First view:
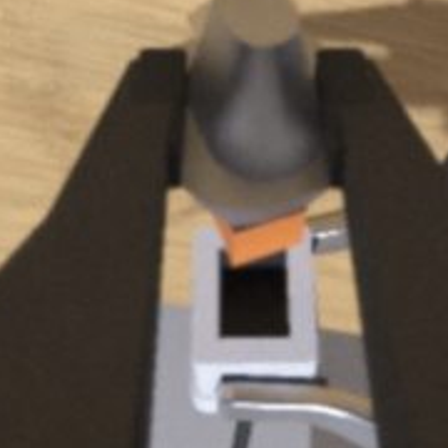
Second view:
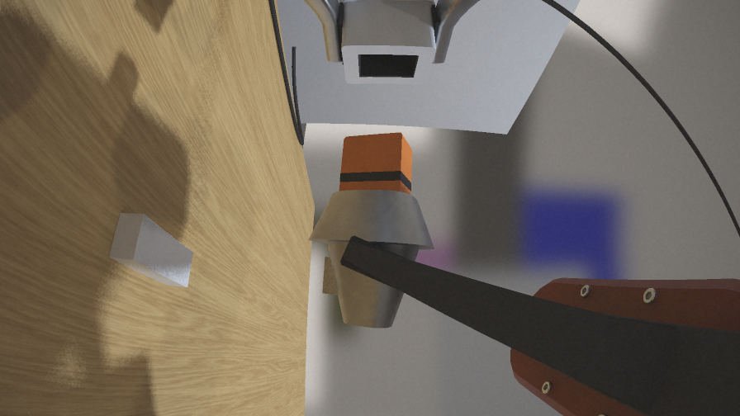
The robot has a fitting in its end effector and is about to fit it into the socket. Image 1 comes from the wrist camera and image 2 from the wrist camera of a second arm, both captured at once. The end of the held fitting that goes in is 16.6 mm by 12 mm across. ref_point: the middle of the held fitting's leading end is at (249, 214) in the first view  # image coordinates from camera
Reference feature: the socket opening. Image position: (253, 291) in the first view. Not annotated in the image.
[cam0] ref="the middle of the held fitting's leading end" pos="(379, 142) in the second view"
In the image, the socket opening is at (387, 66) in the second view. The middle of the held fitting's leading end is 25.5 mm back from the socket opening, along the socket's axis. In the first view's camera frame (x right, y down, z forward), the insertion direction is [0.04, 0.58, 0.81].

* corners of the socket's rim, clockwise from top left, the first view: (219, 249), (285, 248), (288, 335), (219, 337)
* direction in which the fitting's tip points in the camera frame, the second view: [0.07, -0.98, 0.17]
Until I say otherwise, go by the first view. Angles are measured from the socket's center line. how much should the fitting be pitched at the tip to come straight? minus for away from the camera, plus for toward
-3.7°
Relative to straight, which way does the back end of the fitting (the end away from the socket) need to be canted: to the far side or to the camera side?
Camera side
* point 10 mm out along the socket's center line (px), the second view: (388, 94)
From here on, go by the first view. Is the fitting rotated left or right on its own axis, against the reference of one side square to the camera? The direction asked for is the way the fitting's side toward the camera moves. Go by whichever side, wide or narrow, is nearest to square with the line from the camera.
right
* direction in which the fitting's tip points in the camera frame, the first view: [0.00, 0.64, 0.77]
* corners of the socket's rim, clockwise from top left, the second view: (359, 55), (417, 56), (412, 77), (360, 76)
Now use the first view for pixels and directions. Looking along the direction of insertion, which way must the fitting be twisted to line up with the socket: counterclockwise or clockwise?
clockwise
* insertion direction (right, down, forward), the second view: [0.00, -0.99, 0.13]
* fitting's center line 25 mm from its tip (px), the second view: (373, 229)
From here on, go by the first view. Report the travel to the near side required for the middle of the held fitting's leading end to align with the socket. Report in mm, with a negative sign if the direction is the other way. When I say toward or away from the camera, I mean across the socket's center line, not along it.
2.8
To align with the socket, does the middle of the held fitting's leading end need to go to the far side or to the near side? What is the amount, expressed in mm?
2.8 mm to the near side
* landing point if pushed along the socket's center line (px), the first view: (252, 277)
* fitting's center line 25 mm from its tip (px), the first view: (252, 126)
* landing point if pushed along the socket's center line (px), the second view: (378, 66)
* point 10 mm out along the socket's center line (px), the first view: (252, 269)
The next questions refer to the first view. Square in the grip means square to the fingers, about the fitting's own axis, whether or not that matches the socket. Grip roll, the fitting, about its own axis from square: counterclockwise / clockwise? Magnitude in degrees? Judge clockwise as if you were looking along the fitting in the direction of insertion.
20.1 deg counterclockwise
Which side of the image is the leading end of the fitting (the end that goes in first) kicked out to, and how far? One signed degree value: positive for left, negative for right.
2.5°
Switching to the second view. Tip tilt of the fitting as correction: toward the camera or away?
As correction, the tip should be tilted 2.6° toward the camera.
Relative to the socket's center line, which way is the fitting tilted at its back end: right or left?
left
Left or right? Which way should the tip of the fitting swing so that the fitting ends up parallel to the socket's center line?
left
